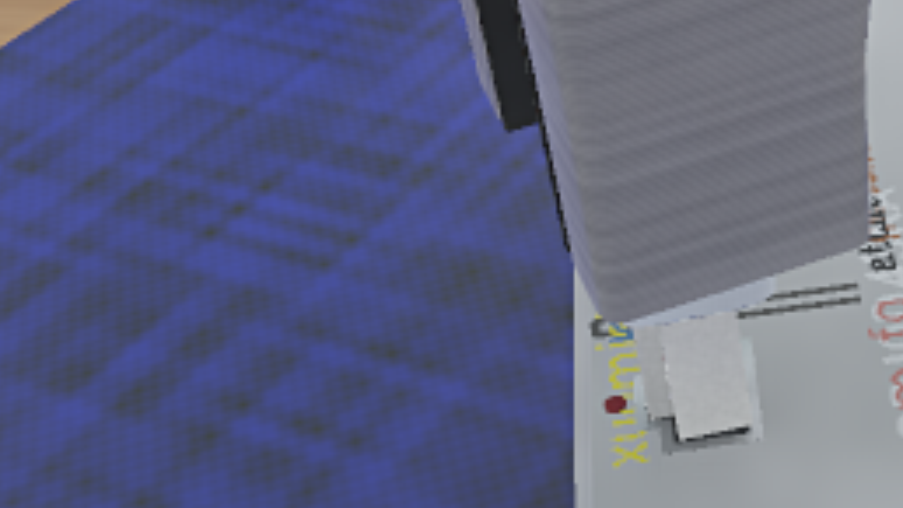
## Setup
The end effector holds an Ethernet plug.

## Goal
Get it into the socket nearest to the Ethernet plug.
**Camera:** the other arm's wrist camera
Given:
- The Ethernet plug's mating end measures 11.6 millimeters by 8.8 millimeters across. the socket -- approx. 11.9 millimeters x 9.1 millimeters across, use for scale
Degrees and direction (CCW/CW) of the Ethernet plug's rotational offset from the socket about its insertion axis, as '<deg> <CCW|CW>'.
5 CCW
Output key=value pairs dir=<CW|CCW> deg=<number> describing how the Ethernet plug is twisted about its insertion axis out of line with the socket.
dir=CCW deg=5
